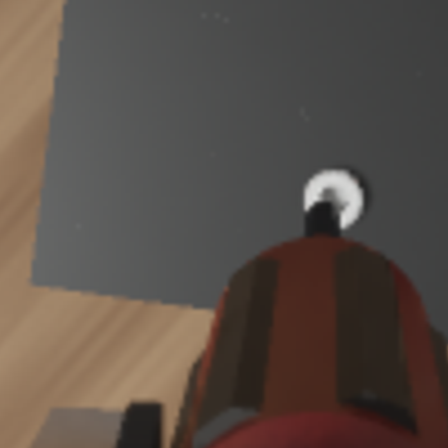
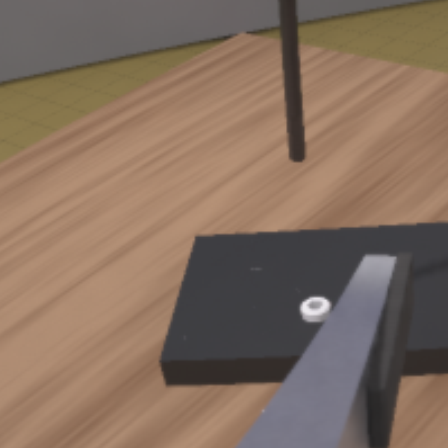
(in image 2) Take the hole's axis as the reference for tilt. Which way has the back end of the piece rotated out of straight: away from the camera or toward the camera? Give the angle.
Toward the camera, 2°

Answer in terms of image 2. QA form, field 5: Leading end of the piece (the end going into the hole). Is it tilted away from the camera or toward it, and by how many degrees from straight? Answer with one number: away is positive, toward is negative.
2°

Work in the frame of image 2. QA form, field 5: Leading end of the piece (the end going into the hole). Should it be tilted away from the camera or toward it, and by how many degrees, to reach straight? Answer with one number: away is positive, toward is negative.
-2°

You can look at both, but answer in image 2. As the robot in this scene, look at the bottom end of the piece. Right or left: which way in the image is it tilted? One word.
left

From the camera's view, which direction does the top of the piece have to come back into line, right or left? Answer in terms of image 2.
Left

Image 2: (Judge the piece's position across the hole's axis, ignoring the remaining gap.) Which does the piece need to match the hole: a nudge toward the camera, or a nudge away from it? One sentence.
It needs a nudge toward the camera.

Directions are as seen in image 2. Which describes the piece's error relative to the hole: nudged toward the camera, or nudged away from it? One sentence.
It's nudged away from the camera.

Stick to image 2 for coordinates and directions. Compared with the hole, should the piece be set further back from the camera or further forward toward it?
Further forward
